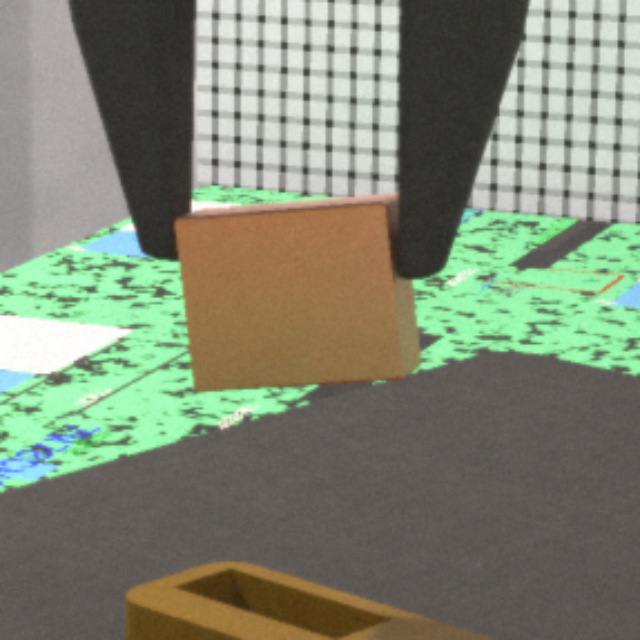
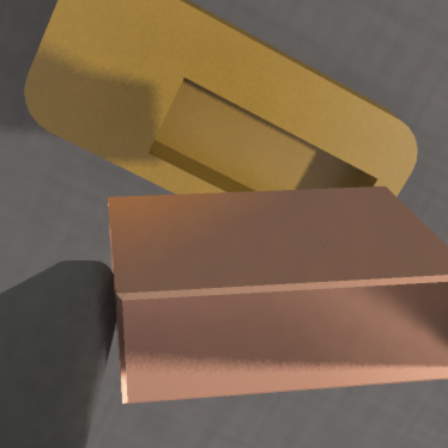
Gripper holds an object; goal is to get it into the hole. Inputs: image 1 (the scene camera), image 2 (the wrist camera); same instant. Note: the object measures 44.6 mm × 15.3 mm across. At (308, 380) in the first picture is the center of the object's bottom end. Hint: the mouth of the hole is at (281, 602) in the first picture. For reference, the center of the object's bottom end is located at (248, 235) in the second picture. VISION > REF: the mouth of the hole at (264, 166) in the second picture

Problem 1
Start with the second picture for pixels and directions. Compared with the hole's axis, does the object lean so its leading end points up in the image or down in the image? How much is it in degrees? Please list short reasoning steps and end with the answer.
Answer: Leading end at (248, 235)
30 mm back along its center line: (289, 318)
If it were straight, that would be at (256, 305)
The difference has a component of 14.1 px down in the image
At about 7.06 px/mm, that's 14.1 / 7.06 = 2.0 mm
Its tail end leans asin(2.0 / 30) = 4° that way, so its leading end points up in the image
So: up, 4°
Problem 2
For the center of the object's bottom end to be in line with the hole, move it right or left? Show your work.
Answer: Leading end at (248, 235), hole at (264, 166)
Gap along the axis ≈ 48.5 mm
Pushed straight in, it lands at (240, 167)
Its miss has a component of 23.5 px left
Scale that way ≈ 4.62 px/mm
Offset = 23.5 / 4.62 = 5.1 mm
So: right
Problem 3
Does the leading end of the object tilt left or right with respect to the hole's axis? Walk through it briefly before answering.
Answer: Leading end at (248, 235)
30 mm back along its center line: (289, 318)
If it were straight, that would be at (256, 305)
The difference has a component of 33.3 px right
At about 7.68 px/mm, that's 33.3 / 7.68 = 4.3 mm
Its tail end leans asin(4.3 / 30) = 8° that way, so its leading end points left
So: left
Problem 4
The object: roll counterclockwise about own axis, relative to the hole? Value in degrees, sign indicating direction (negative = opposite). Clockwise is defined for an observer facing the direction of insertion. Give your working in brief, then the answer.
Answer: Across its leading end, its midline runs from (114, 241) to (376, 229)
Matched to the hole, that would run from (126, 181) to (357, 283)
So it's rolled about 27° counterclockwise
So: 27
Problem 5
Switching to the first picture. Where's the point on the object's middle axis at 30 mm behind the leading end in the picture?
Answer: (292, 235)
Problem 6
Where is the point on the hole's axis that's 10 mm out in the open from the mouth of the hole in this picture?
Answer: (282, 557)
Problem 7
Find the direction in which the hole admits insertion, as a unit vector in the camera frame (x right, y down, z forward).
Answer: [-0.02, 0.97, 0.23]
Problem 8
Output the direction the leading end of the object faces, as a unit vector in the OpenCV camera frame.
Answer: [0.11, 0.99, 0.13]
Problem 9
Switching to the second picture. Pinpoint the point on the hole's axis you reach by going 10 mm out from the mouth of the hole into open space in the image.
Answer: (266, 177)
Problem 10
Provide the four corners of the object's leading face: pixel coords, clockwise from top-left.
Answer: (111, 199), (380, 188), (372, 267), (116, 281)
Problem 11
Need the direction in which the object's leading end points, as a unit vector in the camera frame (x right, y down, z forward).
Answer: [-0.16, -0.45, 0.88]
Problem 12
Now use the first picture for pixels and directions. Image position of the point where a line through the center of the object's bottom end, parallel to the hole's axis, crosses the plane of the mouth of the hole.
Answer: (305, 604)
